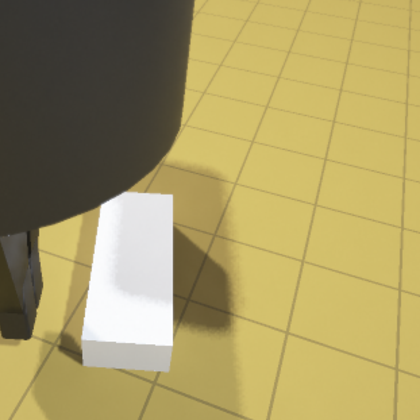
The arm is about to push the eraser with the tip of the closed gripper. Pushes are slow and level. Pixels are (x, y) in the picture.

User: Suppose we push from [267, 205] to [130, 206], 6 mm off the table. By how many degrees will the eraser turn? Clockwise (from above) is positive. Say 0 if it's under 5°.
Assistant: -26
